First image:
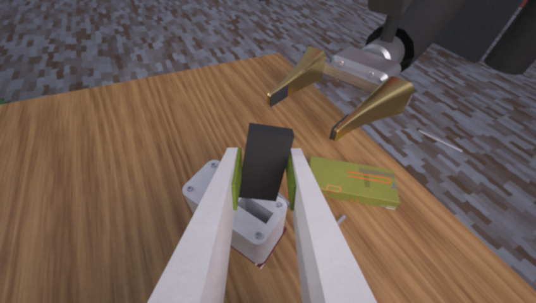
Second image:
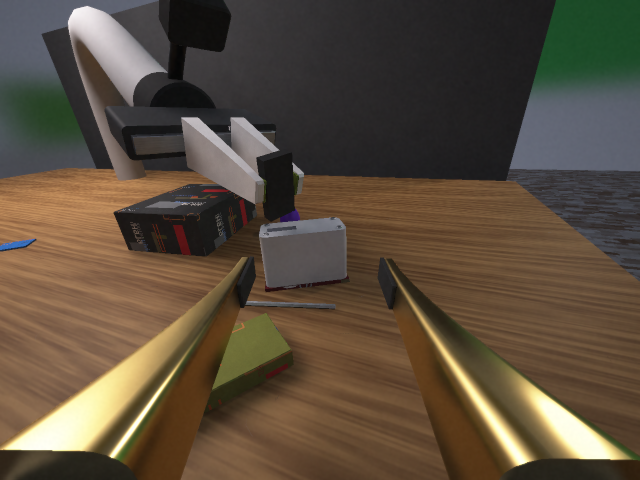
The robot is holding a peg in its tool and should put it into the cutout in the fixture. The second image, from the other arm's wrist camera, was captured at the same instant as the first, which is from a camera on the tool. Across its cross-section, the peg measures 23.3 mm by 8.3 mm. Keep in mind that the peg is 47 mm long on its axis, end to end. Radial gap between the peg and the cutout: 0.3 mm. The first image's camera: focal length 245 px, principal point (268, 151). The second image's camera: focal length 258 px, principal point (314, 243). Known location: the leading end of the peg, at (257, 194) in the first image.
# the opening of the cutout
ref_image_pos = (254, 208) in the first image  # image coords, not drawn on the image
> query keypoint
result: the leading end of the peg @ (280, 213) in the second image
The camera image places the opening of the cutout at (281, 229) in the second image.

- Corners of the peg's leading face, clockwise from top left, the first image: (239, 187), (275, 191), (276, 201), (238, 197)
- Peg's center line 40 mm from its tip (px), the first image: (269, 141)
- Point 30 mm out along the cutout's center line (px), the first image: (253, 185)
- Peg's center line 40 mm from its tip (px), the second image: (275, 164)
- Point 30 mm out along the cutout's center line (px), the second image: (277, 192)
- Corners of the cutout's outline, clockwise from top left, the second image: (267, 228), (295, 225), (296, 229), (266, 232)
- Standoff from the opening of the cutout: 1.38 cm
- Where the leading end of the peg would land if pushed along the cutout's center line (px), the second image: (281, 230)
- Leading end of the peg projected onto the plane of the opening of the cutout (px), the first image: (257, 204)
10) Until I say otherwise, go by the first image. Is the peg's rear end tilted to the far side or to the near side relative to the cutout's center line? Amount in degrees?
Far side, 16°
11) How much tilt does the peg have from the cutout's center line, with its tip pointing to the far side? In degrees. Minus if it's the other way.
-16
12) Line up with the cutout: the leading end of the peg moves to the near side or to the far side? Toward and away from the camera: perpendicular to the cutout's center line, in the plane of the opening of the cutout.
Near side
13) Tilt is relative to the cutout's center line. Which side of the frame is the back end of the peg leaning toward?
Right
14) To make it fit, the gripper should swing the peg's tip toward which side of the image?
Right
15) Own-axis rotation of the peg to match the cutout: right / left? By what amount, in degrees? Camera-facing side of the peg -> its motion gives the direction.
Left, 34°
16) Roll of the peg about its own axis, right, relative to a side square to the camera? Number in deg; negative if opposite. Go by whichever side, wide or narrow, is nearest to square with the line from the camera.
9
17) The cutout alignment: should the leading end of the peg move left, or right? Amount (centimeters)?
Left, 0.20 cm
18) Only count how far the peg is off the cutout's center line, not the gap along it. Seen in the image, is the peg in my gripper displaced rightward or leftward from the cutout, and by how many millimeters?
Rightward, 2.0 mm
